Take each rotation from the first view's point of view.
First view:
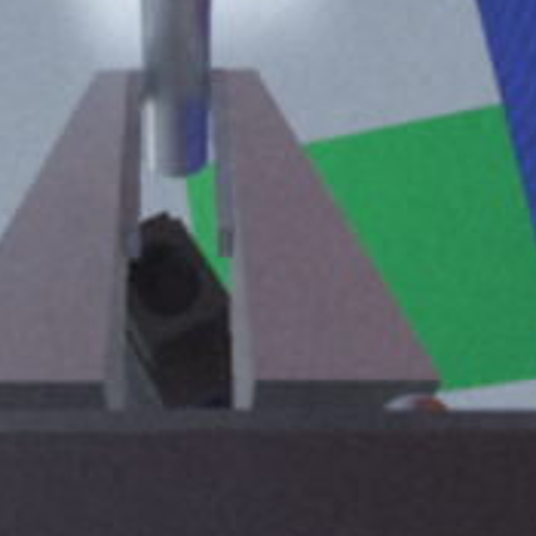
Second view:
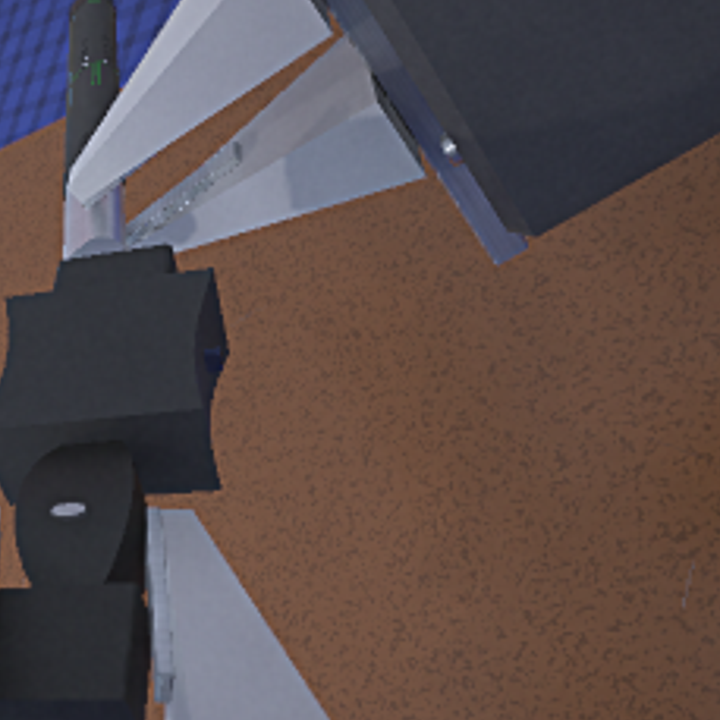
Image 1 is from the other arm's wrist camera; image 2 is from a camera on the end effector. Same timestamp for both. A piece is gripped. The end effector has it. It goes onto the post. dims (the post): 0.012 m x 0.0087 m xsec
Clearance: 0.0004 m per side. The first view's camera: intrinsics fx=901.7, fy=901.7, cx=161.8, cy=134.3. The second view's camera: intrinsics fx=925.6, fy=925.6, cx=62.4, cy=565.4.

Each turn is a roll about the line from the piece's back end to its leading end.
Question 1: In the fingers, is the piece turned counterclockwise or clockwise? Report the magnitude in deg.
16° clockwise
